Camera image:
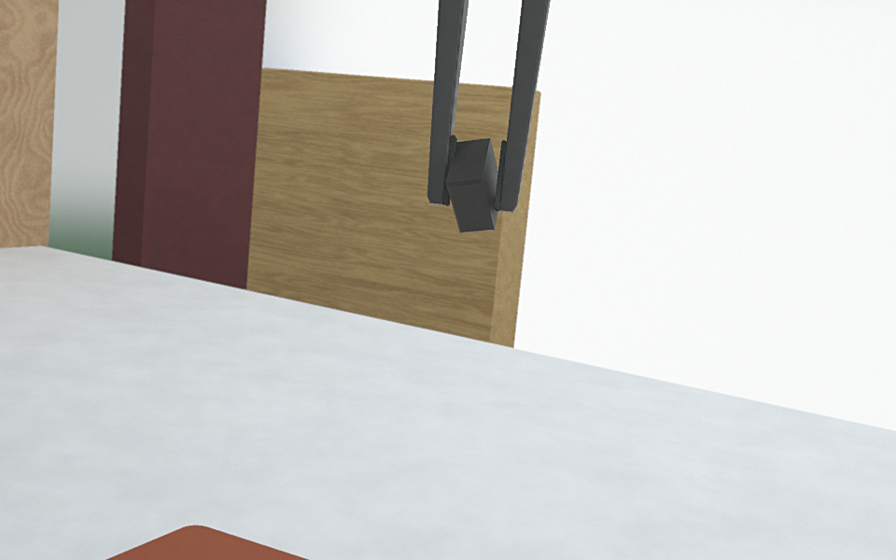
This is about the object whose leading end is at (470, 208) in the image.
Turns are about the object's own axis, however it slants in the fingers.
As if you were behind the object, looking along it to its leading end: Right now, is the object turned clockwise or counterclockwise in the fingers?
Clockwise
